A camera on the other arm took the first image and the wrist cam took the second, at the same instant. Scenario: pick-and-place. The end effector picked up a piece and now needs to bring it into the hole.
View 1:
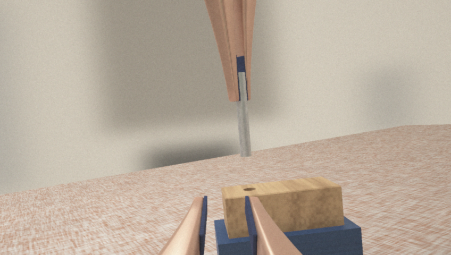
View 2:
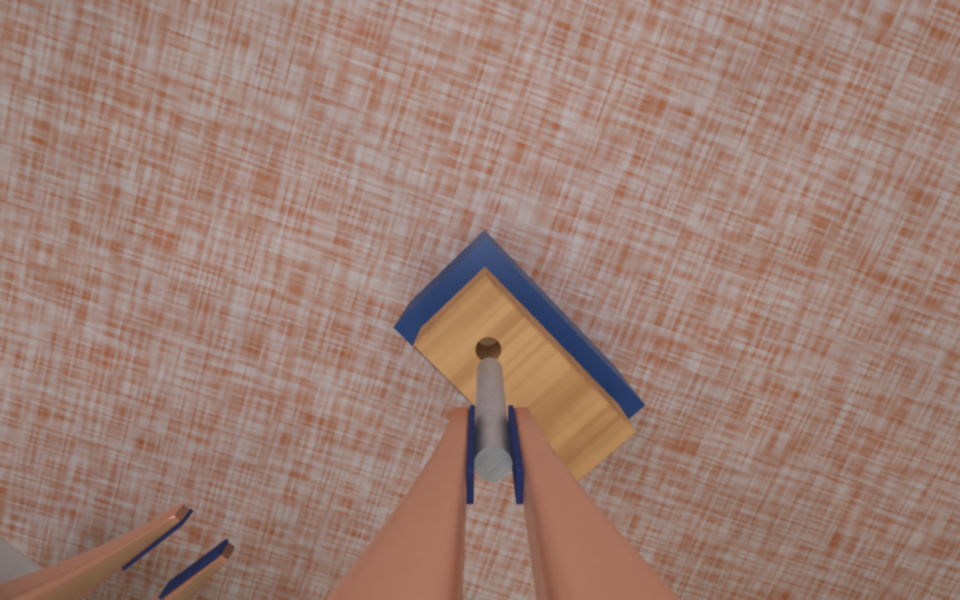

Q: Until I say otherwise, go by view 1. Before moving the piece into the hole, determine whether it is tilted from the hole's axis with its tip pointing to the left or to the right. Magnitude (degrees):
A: 1 degree left
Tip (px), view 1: [246, 156]
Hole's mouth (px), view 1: [249, 189]
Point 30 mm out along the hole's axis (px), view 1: [245, 146]
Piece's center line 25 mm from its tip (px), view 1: [243, 119]
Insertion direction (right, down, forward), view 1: [0.10, 0.99, 0.05]
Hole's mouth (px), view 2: [488, 349]
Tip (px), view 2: [489, 369]
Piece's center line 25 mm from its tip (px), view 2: [490, 402]
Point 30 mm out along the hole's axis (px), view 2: [490, 378]
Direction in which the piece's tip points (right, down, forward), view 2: [0.00, -0.21, 0.98]
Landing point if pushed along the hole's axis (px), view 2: [488, 348]
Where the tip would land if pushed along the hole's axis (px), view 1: [249, 189]
